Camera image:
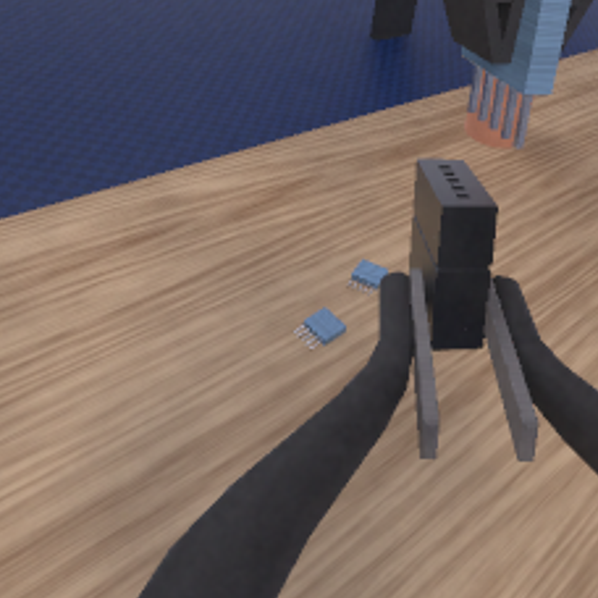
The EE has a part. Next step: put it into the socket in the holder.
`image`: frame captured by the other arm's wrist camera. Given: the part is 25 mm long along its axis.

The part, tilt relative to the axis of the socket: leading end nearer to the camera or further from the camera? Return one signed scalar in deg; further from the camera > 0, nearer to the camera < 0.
6.4

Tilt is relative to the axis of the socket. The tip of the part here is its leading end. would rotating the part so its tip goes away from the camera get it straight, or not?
no

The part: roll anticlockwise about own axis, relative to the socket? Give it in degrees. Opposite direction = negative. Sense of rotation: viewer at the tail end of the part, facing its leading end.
15.1

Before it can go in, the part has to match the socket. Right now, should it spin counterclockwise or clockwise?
clockwise

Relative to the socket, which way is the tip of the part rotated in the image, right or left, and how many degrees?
Left, 3.9 degrees

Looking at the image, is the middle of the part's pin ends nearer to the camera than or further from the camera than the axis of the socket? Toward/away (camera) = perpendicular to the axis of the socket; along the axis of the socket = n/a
Nearer
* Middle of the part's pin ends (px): (493, 128)
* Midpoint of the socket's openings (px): (453, 180)
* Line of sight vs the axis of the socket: 71.3 degrees
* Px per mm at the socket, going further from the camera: 2.0
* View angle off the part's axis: 69.8 degrees
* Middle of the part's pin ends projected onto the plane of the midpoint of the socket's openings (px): (487, 190)
